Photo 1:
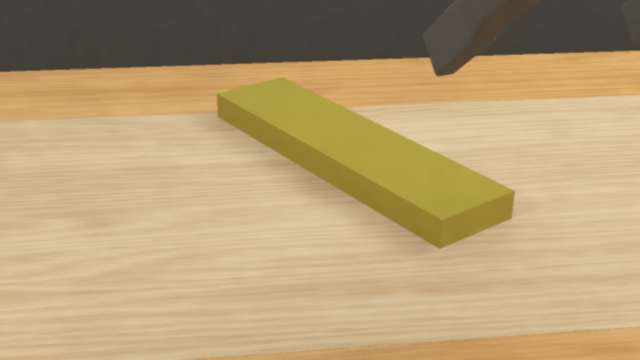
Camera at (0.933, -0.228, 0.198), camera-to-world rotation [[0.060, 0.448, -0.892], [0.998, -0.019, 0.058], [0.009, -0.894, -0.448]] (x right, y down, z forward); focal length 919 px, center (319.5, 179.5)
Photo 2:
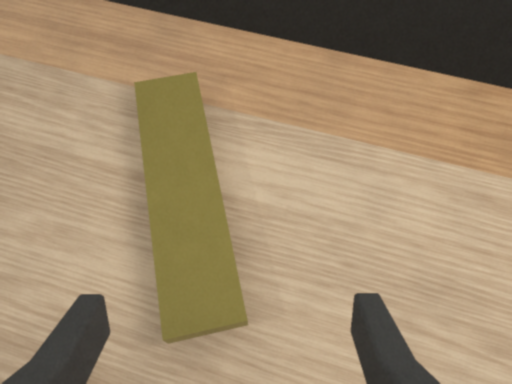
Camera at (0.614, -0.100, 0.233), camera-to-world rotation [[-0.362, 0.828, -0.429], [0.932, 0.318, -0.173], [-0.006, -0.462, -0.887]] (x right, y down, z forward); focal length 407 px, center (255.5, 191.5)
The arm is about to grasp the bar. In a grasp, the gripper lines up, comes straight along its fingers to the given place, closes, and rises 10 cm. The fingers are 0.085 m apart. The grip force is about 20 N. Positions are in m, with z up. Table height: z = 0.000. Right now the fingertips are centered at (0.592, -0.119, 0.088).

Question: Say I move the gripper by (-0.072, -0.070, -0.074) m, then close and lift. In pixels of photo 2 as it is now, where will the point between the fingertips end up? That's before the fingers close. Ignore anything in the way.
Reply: (178, 184)

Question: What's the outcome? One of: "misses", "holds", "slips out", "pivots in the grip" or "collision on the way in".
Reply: holds
